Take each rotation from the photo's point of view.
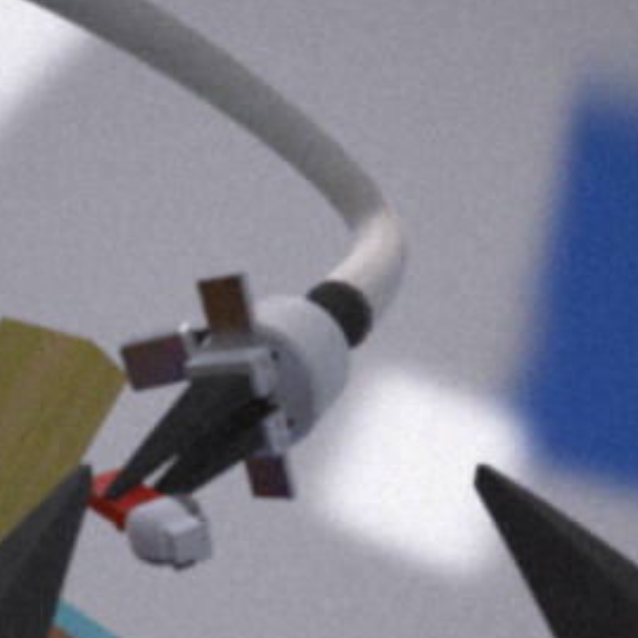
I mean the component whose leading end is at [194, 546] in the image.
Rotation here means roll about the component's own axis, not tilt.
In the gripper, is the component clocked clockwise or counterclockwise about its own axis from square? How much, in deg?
10° clockwise
